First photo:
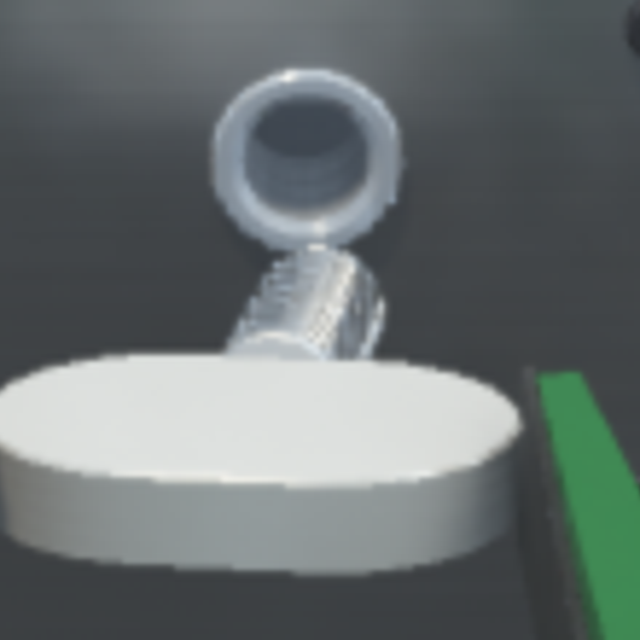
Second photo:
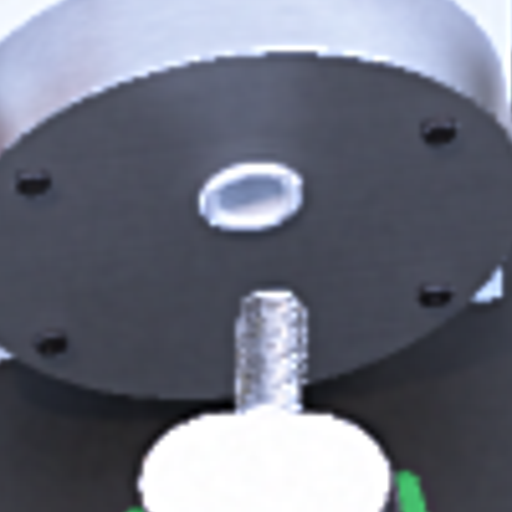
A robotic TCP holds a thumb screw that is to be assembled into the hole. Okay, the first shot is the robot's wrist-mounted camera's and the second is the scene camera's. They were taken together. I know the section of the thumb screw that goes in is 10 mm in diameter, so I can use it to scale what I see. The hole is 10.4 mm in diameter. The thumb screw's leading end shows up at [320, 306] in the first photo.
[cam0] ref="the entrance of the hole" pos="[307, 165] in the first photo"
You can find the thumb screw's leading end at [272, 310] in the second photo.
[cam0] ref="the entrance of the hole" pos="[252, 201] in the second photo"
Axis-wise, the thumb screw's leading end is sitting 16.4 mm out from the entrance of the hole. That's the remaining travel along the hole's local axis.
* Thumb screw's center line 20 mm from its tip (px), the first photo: [282, 387]
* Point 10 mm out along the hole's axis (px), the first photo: [310, 209]
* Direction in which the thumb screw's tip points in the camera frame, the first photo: [0.14, -0.28, 0.95]
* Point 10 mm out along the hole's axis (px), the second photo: [261, 255]
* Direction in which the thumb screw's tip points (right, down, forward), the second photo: [0.07, -0.76, 0.65]
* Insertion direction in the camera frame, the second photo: [-0.10, -0.81, 0.57]
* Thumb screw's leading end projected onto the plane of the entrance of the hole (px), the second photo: [257, 222]
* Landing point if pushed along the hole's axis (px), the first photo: [315, 229]
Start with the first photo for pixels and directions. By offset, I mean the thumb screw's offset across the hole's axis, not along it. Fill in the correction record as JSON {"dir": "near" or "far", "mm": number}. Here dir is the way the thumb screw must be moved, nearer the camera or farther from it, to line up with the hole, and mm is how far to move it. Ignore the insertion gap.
{"dir": "near", "mm": 6}
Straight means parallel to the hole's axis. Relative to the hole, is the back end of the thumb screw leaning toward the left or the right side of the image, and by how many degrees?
Toward the left side, 9 degrees
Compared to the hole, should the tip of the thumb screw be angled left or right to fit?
Left.
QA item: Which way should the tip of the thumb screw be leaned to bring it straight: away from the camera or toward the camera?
The tip should be leaned 7° toward the camera.
